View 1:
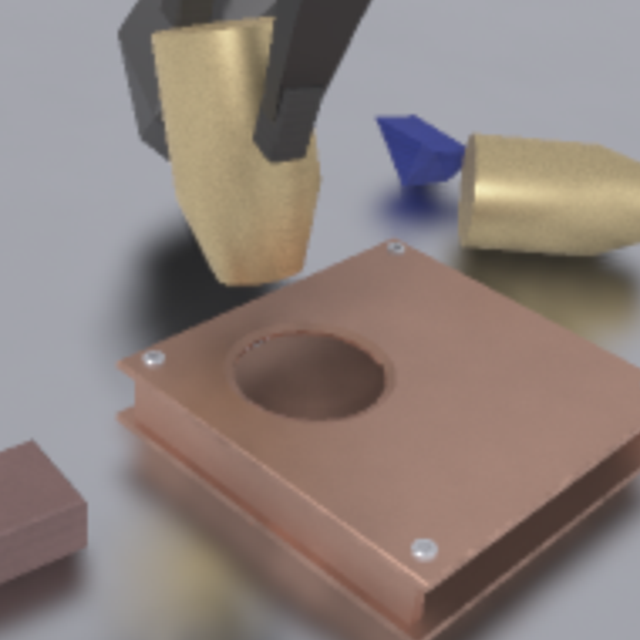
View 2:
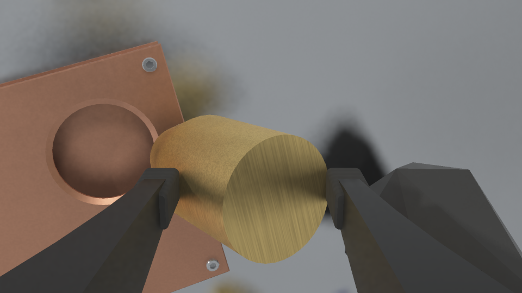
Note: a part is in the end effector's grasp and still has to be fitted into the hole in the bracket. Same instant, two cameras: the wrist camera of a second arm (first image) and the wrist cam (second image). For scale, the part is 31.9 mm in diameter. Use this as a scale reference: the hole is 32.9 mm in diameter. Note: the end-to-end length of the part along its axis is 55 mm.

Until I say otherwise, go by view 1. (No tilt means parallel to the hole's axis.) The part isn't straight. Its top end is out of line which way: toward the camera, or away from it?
away
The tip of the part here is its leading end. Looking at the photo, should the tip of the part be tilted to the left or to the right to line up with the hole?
To the left.
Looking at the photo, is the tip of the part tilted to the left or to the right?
To the right.
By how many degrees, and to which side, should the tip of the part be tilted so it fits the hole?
12° to the left
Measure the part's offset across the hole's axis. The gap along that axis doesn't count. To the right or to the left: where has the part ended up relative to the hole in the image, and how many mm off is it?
To the left, 12 mm
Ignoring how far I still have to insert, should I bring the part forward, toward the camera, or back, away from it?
I should bring it forward.
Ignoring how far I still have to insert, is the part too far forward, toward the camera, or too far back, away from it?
It's too far back.
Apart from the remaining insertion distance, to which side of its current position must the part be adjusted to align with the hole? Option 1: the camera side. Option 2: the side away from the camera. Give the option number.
1
